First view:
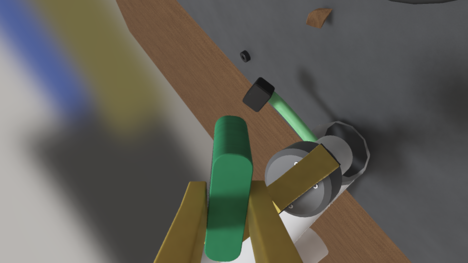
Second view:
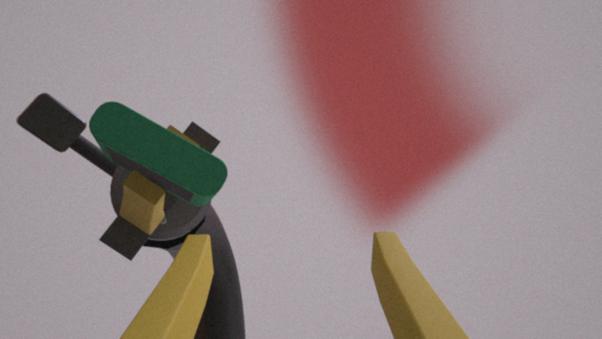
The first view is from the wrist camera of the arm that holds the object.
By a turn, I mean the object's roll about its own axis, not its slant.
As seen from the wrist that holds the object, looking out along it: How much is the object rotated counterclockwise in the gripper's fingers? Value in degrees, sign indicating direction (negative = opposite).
-6
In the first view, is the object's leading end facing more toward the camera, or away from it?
away
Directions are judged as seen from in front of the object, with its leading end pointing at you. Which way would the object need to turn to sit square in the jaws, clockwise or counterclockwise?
clockwise
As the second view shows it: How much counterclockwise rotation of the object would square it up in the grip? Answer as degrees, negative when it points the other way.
-6
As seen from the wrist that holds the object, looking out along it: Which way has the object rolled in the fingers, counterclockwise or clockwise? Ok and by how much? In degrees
clockwise, 6°
